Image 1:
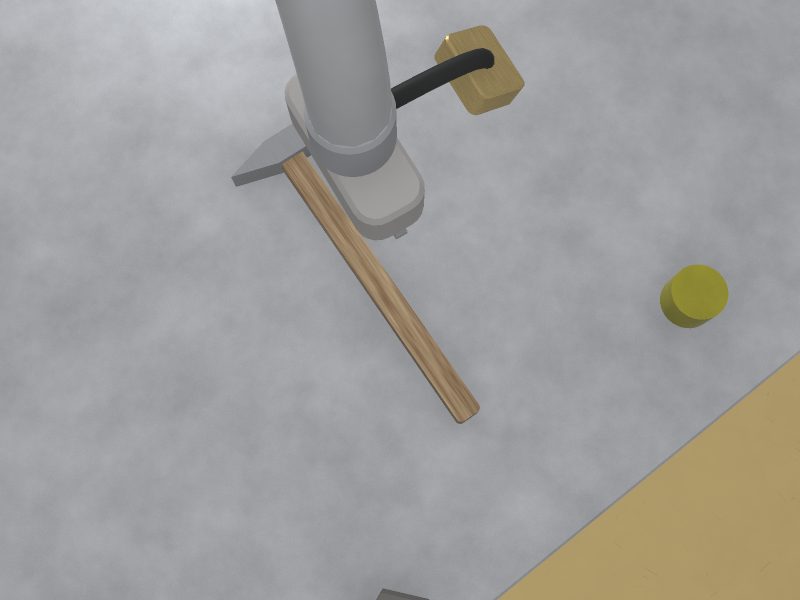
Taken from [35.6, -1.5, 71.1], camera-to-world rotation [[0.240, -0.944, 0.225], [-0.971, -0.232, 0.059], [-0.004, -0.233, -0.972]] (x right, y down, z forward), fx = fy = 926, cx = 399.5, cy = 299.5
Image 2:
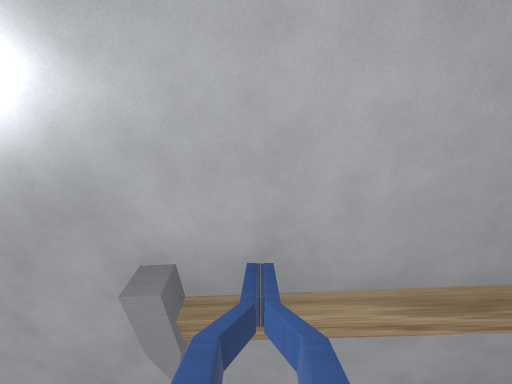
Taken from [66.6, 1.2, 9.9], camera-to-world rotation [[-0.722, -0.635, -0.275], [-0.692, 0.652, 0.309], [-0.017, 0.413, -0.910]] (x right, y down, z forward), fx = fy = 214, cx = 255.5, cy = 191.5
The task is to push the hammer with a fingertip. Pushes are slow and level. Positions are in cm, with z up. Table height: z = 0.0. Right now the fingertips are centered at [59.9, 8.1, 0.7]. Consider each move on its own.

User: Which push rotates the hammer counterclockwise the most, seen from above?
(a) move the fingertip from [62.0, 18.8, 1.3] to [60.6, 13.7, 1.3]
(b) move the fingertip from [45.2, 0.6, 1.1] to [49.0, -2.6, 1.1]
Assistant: (b)

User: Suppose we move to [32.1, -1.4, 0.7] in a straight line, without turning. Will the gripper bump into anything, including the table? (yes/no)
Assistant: yes

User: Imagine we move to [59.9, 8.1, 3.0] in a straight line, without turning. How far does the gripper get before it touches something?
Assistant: All the way
